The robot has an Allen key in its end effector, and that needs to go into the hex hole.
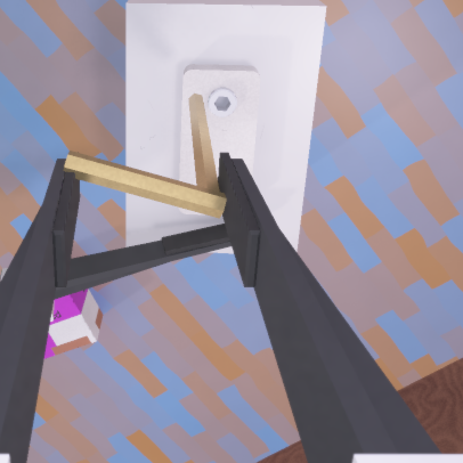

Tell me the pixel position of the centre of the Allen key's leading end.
(196, 100)

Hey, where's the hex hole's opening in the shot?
(222, 103)

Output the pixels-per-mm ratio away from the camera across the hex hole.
2.8

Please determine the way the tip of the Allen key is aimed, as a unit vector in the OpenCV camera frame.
[0.07, -0.37, 0.93]

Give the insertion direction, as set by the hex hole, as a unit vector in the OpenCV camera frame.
[0.10, -0.40, 0.91]

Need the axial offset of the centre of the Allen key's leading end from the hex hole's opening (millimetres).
22

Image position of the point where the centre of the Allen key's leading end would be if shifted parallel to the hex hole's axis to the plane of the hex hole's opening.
(196, 82)

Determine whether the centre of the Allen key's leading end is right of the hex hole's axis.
no

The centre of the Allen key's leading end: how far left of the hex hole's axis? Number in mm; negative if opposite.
8

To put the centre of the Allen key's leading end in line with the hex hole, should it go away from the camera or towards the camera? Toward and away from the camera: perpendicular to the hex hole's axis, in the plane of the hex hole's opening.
away

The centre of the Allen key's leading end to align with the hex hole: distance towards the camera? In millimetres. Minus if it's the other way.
-8

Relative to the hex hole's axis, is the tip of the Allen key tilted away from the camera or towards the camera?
away

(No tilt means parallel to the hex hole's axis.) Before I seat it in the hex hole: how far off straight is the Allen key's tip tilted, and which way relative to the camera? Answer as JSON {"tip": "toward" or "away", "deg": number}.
{"tip": "away", "deg": 1.8}

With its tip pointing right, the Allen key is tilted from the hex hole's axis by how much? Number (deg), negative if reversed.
-2.3

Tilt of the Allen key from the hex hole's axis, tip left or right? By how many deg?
2.3 deg left

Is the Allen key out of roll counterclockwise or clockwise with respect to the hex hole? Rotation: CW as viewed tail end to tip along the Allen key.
clockwise

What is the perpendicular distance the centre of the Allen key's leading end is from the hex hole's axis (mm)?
12
